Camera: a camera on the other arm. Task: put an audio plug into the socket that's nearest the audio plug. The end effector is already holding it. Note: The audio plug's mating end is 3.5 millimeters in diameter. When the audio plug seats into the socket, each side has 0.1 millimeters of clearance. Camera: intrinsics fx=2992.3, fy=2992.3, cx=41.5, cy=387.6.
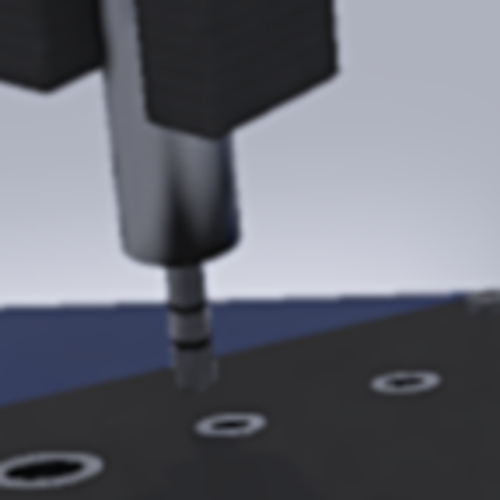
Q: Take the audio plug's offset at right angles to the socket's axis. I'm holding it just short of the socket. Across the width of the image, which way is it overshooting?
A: To the left.
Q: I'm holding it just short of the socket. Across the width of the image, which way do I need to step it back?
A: To the right.
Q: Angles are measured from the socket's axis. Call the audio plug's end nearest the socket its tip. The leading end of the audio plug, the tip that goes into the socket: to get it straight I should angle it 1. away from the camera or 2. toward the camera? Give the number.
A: 2
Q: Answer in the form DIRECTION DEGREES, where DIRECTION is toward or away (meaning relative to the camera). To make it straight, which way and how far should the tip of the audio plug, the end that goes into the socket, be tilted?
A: toward 15
